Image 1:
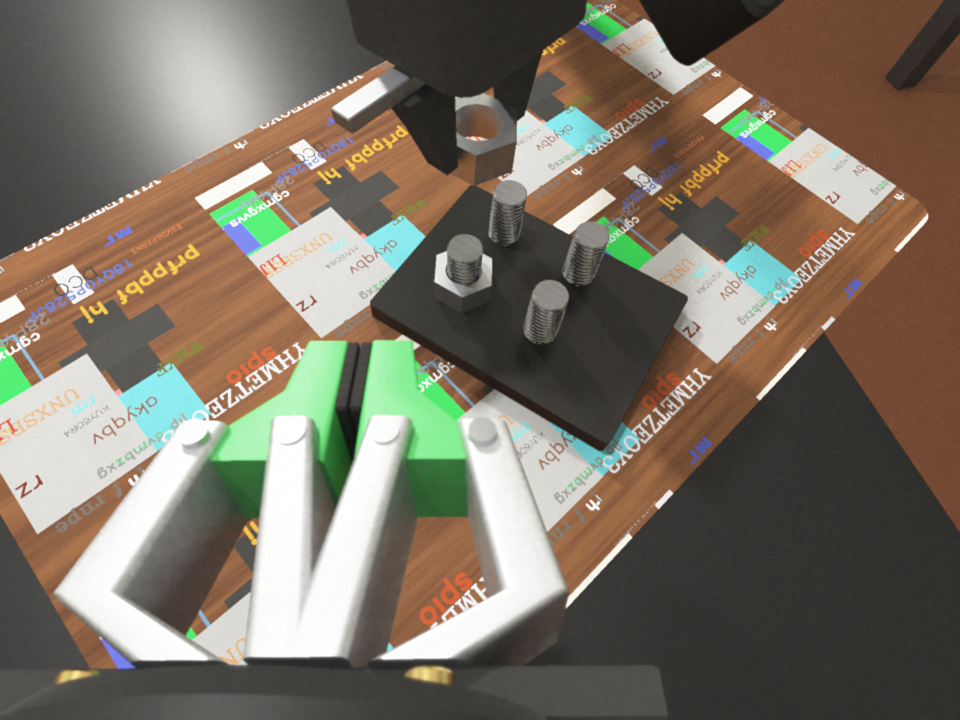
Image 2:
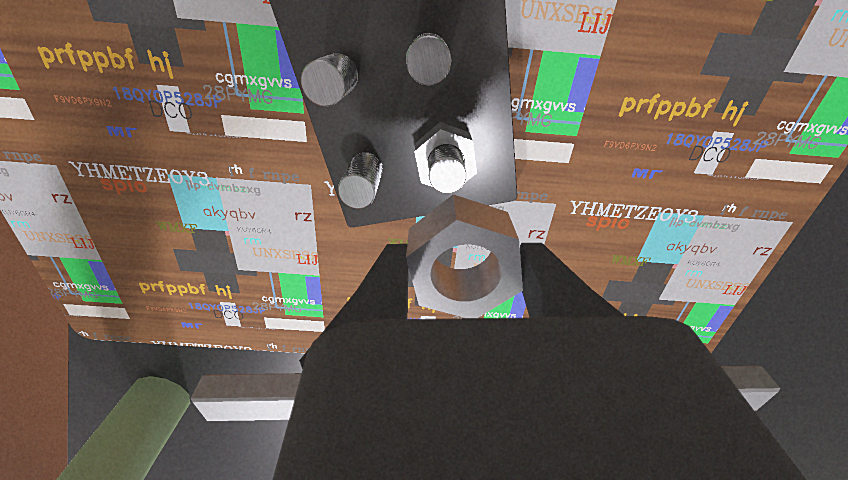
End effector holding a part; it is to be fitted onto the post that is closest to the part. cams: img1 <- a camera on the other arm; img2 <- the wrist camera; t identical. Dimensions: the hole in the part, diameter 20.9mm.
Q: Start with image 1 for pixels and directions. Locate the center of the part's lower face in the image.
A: (475, 154)
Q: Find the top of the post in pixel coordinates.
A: (465, 247)
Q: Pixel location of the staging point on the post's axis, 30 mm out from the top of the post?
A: (467, 209)
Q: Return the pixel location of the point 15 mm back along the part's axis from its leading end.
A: (477, 126)
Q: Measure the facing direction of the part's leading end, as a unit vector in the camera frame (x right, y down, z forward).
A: [-0.06, 0.45, 0.89]
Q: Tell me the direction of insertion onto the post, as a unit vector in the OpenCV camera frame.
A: [-0.06, 0.45, 0.89]
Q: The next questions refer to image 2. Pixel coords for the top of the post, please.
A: (447, 176)
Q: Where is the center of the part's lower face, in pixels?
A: (461, 243)
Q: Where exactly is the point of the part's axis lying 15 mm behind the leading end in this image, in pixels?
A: (465, 270)
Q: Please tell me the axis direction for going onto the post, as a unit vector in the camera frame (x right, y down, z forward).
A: [0.02, -0.52, 0.85]
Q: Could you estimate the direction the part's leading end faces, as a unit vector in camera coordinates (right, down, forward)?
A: [0.02, -0.52, 0.85]
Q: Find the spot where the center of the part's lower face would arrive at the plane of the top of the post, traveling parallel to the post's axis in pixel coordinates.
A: (451, 170)
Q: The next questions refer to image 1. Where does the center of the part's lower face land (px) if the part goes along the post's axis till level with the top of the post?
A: (467, 253)
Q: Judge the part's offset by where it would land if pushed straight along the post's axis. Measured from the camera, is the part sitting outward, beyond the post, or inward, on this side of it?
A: Inward
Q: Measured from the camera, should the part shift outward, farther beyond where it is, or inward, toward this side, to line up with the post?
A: Outward
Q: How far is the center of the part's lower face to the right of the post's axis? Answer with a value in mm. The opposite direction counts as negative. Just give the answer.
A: 1
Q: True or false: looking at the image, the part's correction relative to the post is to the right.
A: False
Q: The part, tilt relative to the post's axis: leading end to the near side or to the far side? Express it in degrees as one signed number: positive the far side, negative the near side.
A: 0
